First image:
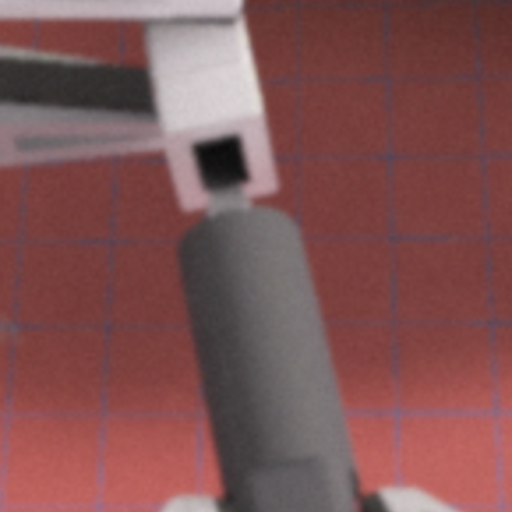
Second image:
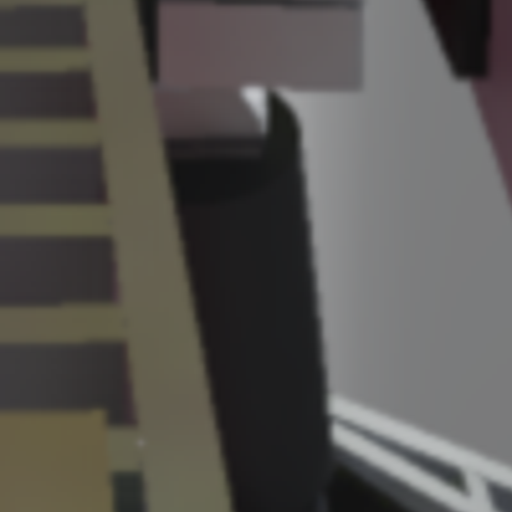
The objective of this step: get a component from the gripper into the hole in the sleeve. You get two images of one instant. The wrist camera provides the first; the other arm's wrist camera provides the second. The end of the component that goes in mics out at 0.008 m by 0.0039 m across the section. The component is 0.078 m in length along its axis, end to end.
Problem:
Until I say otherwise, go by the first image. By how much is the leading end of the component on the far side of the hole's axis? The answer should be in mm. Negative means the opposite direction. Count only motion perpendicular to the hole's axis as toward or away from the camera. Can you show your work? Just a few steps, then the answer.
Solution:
The first image: tip at (229, 206), hole at (221, 163)
The second image: tip at (193, 72), hole at (249, 37)
Let g be the gap along the axis, d the offset away from the first image's camera, and s the offset to the right in the first image
s ≈ -0.1 mm
In the first image it looks 4.2 mm out along the axis: 0.82 g + 0.57 d = 4.2
In the second image it looks -3.5 mm across the axis (right is positive): -1.0 d + 0.01 s = -3.5
Solving: g = 2.7 mm, d = 3.5 mm
Final answer: +3.5
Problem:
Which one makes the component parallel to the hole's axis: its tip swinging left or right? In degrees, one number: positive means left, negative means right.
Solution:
-1
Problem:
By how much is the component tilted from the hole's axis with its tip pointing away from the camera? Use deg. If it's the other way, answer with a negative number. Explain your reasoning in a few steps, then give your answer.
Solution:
If it were straight, the component would be seen about 57° from end-on
It's seen about 52° from end-on
Its rear end leans 57 - 52 = 5° toward the camera, so its tip points away from the camera
Final answer: +5
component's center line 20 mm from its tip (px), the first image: (266, 375)
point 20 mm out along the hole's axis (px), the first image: (257, 342)
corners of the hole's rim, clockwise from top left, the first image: (188, 142), (241, 131), (253, 183), (202, 194)
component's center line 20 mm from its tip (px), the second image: (224, 315)
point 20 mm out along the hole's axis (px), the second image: (249, 287)
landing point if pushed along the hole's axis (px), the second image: (192, 37)
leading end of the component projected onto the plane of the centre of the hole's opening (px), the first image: (224, 183)
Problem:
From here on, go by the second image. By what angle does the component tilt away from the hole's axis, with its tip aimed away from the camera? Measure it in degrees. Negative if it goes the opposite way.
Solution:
-1
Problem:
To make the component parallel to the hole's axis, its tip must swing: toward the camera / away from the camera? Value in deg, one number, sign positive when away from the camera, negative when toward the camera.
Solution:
+1
